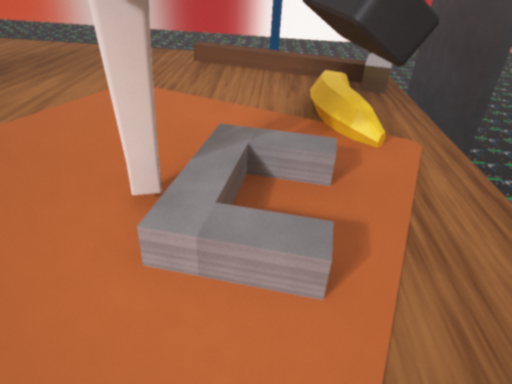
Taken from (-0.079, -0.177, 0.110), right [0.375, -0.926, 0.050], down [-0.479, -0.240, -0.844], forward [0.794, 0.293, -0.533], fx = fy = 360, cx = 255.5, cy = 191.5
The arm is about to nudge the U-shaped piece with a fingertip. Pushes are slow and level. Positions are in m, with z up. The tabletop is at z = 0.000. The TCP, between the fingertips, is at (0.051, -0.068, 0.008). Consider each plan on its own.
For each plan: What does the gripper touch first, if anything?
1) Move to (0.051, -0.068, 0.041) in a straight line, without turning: Nothing
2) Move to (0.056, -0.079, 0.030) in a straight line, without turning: Nothing
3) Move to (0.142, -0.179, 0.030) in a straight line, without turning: The U-shaped piece
